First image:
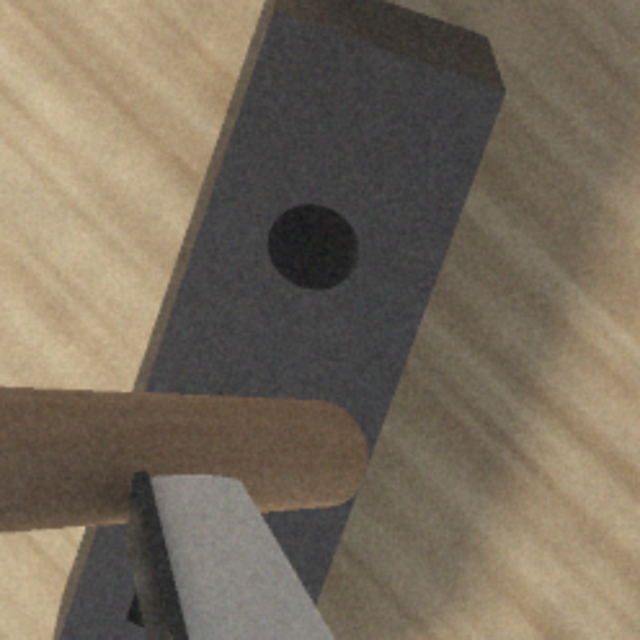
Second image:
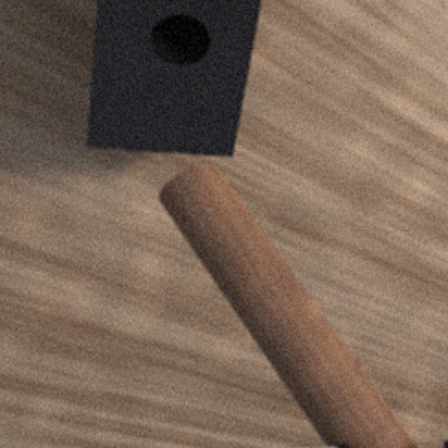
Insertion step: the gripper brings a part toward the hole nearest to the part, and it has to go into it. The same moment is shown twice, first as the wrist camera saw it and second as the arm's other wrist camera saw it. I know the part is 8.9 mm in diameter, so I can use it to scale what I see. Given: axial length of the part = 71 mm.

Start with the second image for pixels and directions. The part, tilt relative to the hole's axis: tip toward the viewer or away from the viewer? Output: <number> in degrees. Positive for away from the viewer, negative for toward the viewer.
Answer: -23
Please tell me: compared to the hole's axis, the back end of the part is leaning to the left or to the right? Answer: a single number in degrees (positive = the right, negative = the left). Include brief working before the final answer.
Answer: Tip at [189, 184]
30 mm back along its center line: [308, 354]
If it were straight, that would be at [201, 342]
The difference has a component of 110.3 px to the right
At about 8.74 px/mm, that's 110.3 / 8.74 = 12.6 mm
Its back end leans asin(12.6 / 30) = 25° that way, so its tip points to the left
So: 25
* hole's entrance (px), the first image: [313, 247]
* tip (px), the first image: [320, 452]
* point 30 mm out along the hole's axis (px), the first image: [314, 370]
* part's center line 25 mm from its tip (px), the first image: [203, 454]
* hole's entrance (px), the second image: [181, 40]
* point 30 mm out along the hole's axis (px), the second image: [188, 126]
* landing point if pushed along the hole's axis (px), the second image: [178, 40]
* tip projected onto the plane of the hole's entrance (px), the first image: [317, 247]
